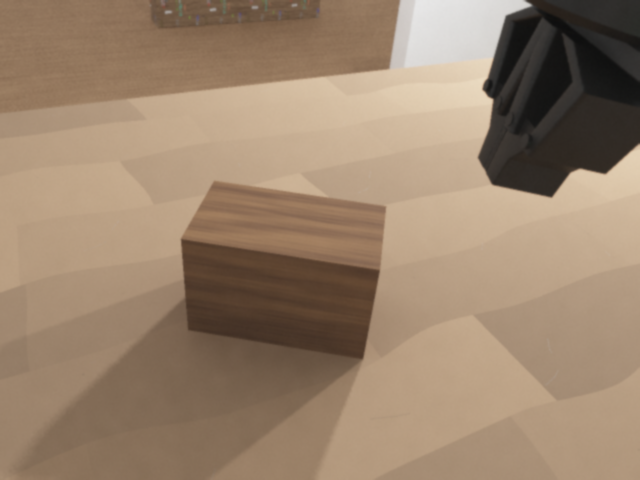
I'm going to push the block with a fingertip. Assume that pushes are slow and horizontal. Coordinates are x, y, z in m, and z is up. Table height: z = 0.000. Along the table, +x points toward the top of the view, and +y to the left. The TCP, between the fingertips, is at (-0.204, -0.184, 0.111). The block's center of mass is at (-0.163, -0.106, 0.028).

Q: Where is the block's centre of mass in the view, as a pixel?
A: (287, 268)
